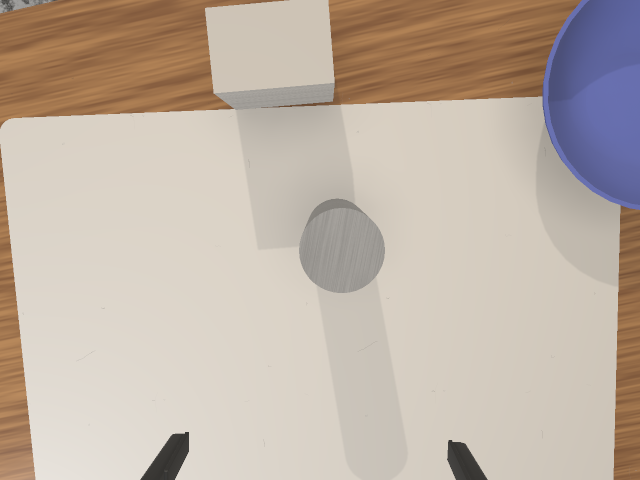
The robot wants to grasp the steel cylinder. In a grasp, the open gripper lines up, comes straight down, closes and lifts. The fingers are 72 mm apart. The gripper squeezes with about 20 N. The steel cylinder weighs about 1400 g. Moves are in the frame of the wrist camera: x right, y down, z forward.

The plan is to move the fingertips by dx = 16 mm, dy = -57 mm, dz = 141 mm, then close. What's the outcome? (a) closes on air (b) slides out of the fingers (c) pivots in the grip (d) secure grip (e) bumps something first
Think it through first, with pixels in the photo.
Open fingertips: [281, 239] and [414, 243]
Their height above the table: 99 mm
Way in: clear.
The fingers overlap it by 20 mm from their tips.
Width at the pads: 43 mm
Once gripped, the pads press on it head-on.
Weight: about 1400 g
Center of mass: [339, 237], 3 mm horizontally from the middle of where it's gripped
The pads can hold that.
Answer: d
